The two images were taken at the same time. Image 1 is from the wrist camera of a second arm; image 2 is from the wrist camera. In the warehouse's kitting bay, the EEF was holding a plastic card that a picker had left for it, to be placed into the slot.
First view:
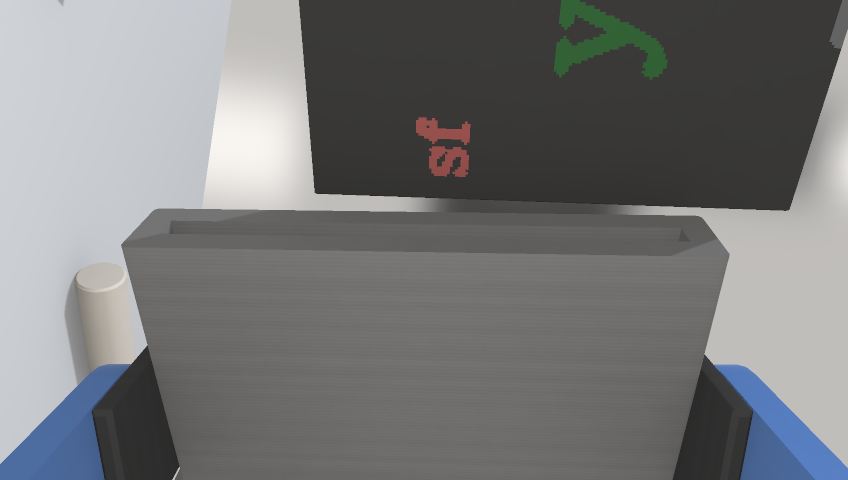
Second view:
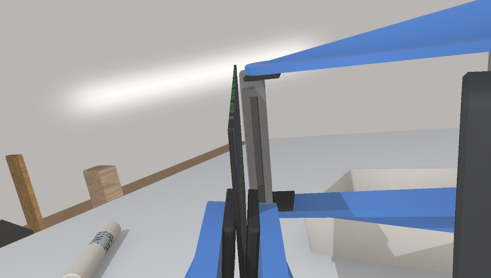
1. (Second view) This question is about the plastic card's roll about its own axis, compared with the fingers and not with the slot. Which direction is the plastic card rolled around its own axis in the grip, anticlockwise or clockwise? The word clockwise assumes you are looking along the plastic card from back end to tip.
anticlockwise
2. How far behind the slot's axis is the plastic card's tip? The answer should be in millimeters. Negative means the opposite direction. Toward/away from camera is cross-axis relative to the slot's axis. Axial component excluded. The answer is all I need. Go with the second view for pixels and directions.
-13.9
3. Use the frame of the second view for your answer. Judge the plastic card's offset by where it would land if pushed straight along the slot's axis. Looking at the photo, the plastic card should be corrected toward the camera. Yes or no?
No
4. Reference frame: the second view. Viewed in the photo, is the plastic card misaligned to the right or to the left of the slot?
Left
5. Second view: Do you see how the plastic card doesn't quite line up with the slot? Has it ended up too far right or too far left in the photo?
It's ended up too far left.
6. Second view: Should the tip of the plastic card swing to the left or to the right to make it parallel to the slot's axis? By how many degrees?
0.9 deg right
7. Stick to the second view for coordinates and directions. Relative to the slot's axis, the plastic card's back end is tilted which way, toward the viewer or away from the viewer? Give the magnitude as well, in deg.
1.0 deg toward
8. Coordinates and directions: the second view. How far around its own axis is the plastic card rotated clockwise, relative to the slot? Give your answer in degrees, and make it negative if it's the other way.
1.2
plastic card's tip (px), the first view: (546, 201)
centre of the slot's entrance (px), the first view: (420, 230)
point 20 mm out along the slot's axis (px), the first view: (418, 40)
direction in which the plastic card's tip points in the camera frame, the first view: [-0.01, 0.87, 0.49]
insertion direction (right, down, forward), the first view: [0.01, 0.88, 0.48]
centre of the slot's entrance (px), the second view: (259, 162)
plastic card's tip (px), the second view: (240, 131)
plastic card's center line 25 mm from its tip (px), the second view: (240, 153)
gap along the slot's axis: 0.6 mm
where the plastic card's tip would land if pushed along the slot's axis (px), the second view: (240, 131)
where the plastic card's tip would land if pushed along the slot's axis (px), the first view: (546, 205)
